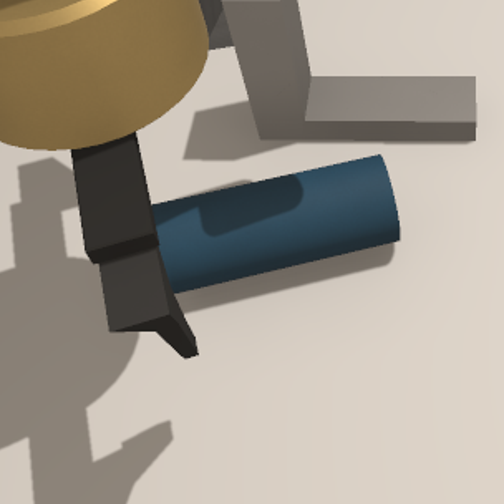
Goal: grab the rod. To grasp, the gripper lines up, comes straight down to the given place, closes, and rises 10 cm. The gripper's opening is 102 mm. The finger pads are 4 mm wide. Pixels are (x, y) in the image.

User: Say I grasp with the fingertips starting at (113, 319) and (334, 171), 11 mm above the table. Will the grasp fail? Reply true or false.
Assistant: true
